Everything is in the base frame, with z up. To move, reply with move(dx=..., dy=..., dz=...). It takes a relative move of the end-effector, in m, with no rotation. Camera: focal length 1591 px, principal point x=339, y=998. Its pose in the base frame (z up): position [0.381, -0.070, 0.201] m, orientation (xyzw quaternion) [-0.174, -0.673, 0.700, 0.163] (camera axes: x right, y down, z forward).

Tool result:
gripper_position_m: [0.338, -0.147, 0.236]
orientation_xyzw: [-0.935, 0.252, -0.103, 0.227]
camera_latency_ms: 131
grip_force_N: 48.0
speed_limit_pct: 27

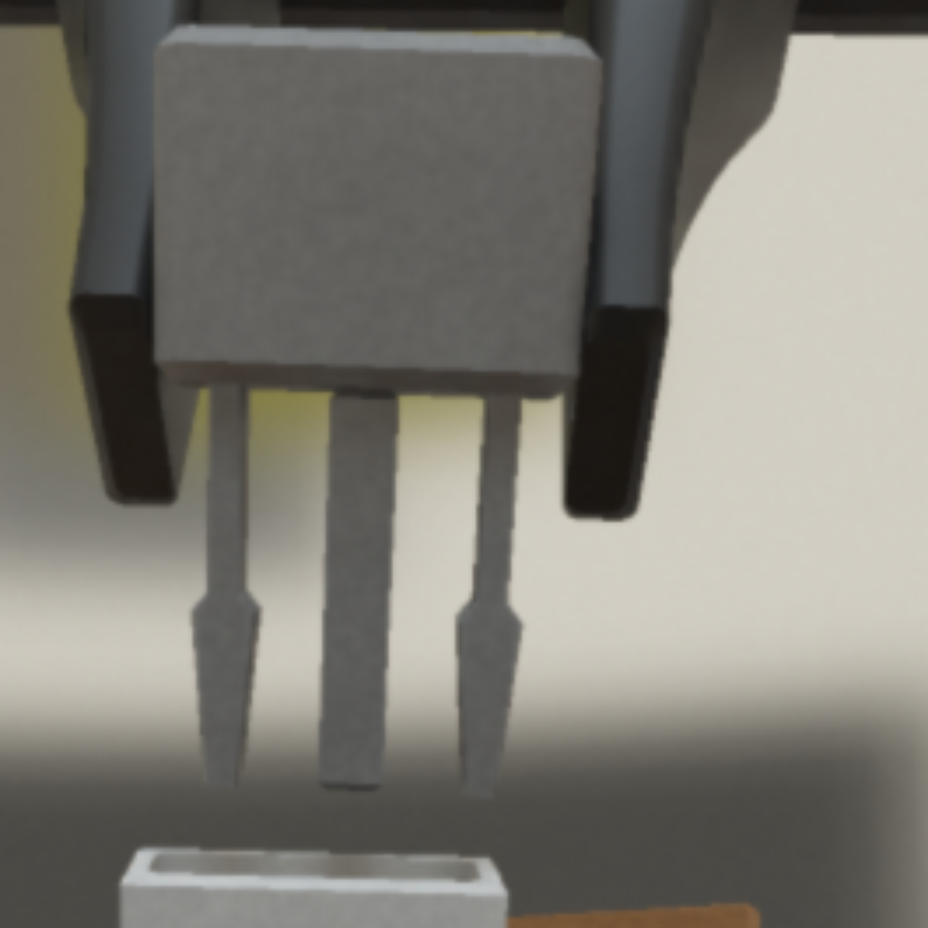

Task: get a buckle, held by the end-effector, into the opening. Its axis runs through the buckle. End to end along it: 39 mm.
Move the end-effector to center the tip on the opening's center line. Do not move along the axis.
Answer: move(dx=0.002, dy=0.000, dz=0.000)
